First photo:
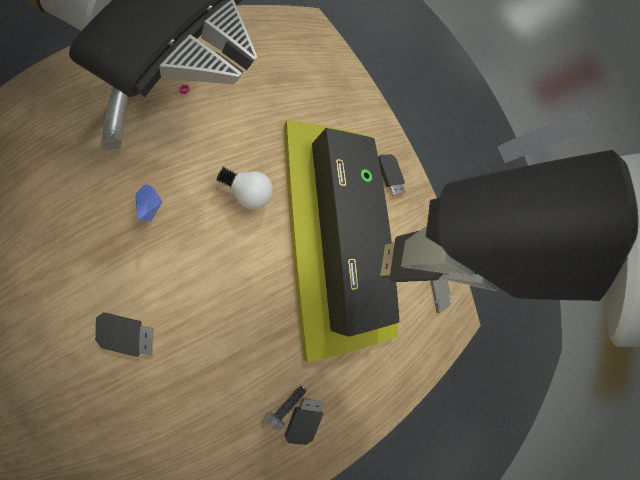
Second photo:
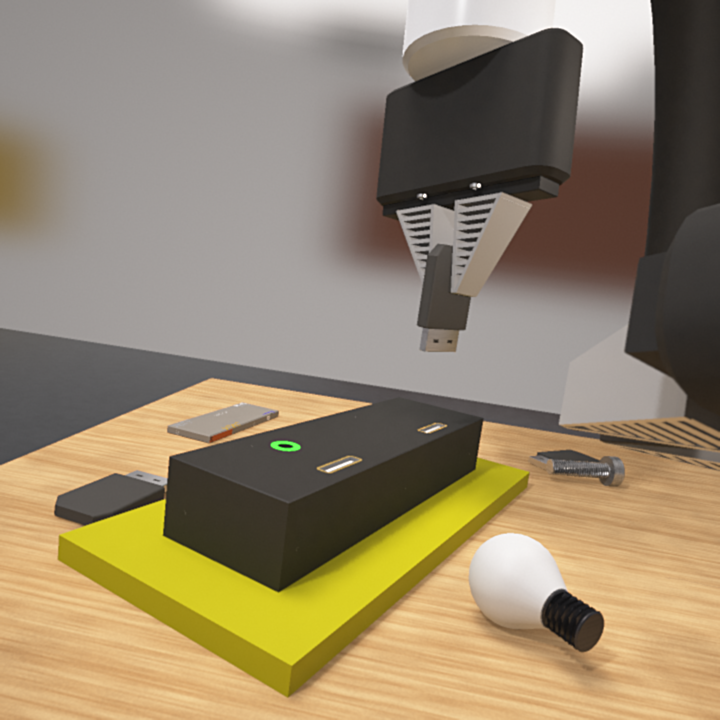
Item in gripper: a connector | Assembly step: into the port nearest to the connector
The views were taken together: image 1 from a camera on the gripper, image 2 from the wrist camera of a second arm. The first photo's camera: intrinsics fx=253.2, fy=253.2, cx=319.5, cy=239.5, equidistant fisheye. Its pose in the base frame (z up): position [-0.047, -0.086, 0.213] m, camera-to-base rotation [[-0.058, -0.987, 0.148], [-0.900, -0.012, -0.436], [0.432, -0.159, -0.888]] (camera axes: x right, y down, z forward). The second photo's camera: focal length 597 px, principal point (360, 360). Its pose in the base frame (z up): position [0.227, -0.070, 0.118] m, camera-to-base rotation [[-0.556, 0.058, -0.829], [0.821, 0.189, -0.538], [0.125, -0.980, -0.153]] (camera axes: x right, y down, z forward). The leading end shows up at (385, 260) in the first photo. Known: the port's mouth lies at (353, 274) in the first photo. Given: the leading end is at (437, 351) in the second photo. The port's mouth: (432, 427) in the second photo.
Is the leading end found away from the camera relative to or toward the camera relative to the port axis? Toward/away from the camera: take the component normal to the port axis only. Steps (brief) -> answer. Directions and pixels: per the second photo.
The second photo: leading end at (437, 351), port at (432, 427)
The first photo: leading end at (385, 260), port at (353, 274)
Let g be the gap along the axis, d the offset away from the second photo's camera, and s the offset to the right in the second photo
s ≈ -3.1 mm
In the second photo it looks 37.7 mm out along the axis: 0.97 g + 0.25 d = 37.7
In the first photo it looks -7.1 mm across the axis (down is positive): 0.91 d + 0.42 s = -7.1
Solving: g = 40.5 mm, d = -6.4 mm
Answer: toward

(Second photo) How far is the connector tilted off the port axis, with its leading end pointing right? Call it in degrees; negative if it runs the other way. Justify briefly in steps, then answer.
Leading end at (437, 351)
30 mm back along its center line: (447, 290)
If it were straight, that would be at (446, 290)
The difference has a component of 0.7 px right
At about 2.07 px/mm, that's 0.7 / 2.07 = 0.3 mm
Its back end leans asin(0.3 / 30) = 1° that way, so its leading end points left
Answer: -1

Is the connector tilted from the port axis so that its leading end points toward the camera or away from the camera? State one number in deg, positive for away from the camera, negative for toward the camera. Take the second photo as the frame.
0

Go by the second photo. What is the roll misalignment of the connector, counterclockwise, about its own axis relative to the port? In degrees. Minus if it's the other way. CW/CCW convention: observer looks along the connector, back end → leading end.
-20

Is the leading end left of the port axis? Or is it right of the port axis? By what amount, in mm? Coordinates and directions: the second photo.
left, 3.1 mm
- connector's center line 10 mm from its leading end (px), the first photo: (394, 259)
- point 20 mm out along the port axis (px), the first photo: (368, 272)
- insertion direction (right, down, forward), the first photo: [-0.43, 0.16, 0.89]
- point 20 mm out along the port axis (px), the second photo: (438, 390)
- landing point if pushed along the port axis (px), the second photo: (426, 430)
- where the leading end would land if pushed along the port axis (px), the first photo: (352, 265)
